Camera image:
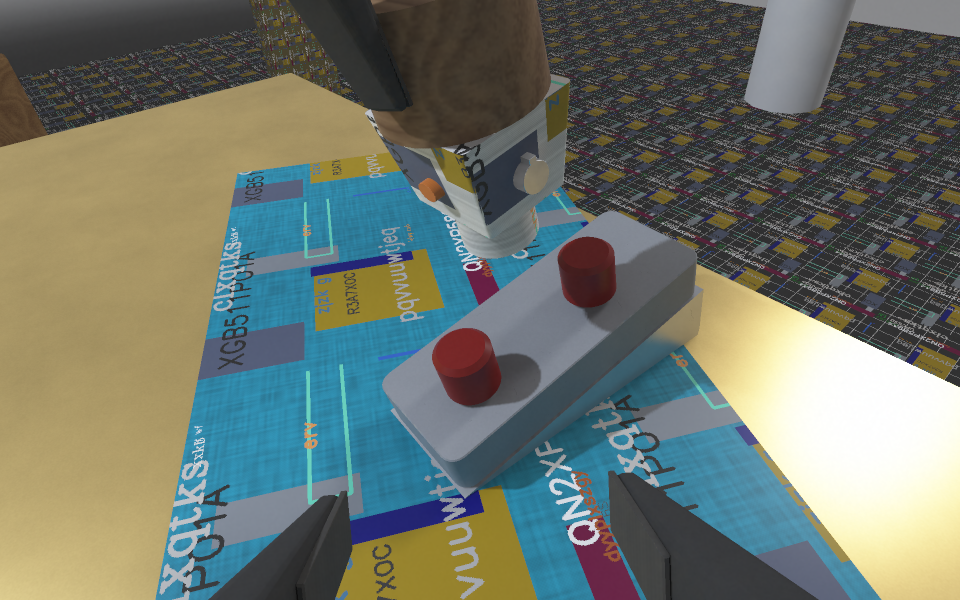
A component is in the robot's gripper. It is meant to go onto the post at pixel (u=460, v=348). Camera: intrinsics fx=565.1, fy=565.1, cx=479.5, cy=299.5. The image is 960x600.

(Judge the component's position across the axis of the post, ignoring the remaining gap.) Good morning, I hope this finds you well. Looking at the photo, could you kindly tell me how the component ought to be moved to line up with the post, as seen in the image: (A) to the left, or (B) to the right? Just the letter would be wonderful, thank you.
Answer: A
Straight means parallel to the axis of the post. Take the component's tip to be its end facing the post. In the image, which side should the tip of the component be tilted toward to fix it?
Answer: Left
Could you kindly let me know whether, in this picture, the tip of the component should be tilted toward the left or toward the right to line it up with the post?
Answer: The tip should be tilted toward the left.
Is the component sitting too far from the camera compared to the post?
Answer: Yes
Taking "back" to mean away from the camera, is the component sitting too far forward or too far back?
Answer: too far back
